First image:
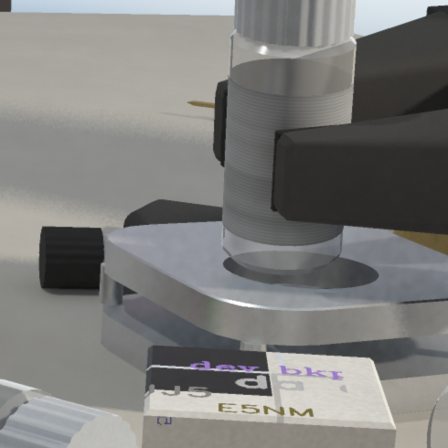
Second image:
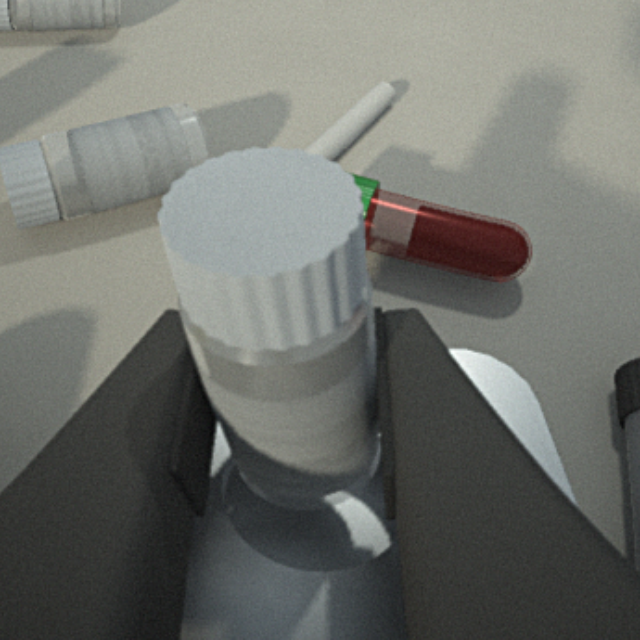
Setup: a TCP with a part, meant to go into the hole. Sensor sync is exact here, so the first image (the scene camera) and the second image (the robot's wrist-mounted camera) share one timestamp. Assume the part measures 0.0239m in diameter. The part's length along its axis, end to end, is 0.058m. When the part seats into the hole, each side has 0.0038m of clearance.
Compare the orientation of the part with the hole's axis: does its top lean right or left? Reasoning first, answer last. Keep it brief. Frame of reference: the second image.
Bottom at [308, 454]
50 mm back along its center line: [268, 255]
If it were straight, that would be at [327, 285]
The difference has a component of 64.5 px left
At about 8.81 px/mm, that's 64.5 / 8.81 = 7.3 mm
Its top leans asin(7.3 / 50) = 8° that way, so its bottom points right
Final answer: Left
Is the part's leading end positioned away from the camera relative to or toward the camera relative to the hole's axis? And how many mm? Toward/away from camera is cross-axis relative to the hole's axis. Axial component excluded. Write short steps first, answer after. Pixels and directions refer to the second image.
The second image: bottom at [308, 454], hole at [317, 488]
The first image: bottom at [281, 255], hole at [300, 269]
Let g be the gap along the axis, d the offset away from the second image's camera, and s the offset to the right in the second image
s ≈ -2.2 mm
In the second image it looks 6.0 mm out along the axis: 0.34 g + 0.94 d + 0.03 s = 6.0
In the first image it looks 2.3 mm out along the axis: 0.97 g - 0.08 d + 0.22 s = 2.3
Solving: g = 3.3 mm, d = 5.3 mm
Final answer: Away, 5.3 mm
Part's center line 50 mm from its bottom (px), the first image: [295, 9]
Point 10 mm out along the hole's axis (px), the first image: [304, 220]
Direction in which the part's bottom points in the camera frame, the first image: [-0.05, 0.90, 0.42]
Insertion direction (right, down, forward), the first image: [-0.08, 0.96, 0.27]
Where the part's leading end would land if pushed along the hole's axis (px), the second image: [307, 461]
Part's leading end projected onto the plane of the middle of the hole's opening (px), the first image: [279, 271]
